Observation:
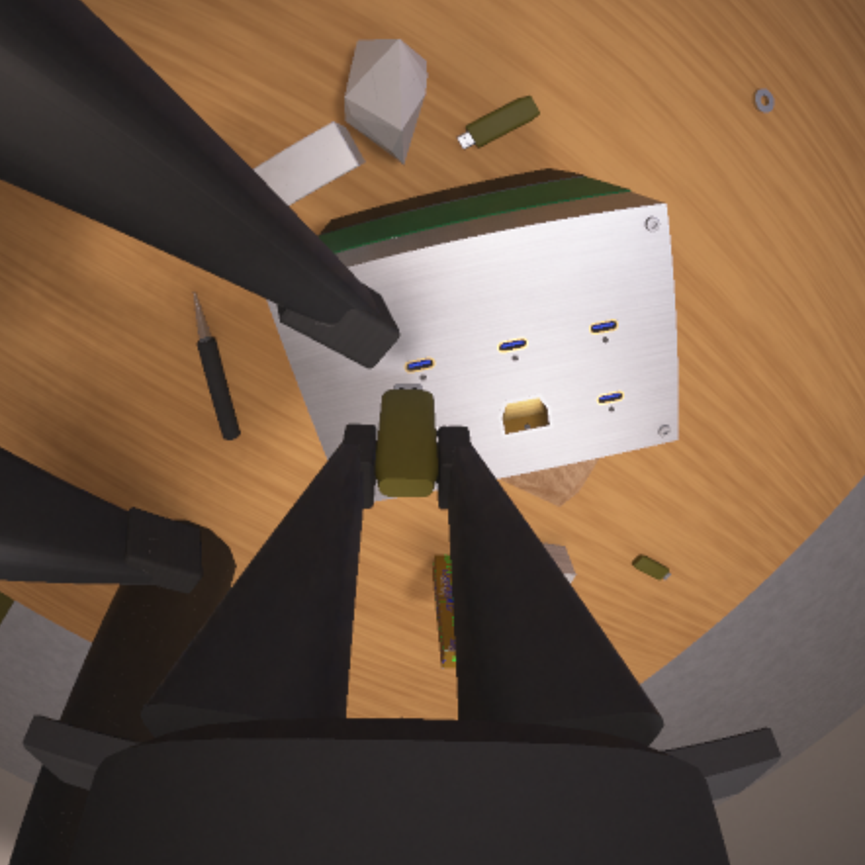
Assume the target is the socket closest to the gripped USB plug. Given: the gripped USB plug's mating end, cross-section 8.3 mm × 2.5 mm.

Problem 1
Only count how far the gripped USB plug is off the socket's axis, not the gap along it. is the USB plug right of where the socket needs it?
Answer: no
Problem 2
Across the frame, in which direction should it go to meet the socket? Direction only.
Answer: right
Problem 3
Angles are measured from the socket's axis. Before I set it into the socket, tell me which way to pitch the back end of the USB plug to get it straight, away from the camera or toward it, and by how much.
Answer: Toward the camera by 2°
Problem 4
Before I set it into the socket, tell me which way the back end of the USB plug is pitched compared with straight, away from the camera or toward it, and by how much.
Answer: Away from the camera by 2°
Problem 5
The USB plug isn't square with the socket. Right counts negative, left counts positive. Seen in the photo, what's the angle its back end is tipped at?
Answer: -2°
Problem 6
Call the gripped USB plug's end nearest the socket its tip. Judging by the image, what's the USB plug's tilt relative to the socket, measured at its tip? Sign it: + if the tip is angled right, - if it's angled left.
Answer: -2°
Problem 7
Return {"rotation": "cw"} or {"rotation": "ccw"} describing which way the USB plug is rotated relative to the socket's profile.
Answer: {"rotation": "cw"}
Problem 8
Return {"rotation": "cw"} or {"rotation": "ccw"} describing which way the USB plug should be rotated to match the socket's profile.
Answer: {"rotation": "ccw"}
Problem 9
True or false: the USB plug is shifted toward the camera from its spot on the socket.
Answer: False
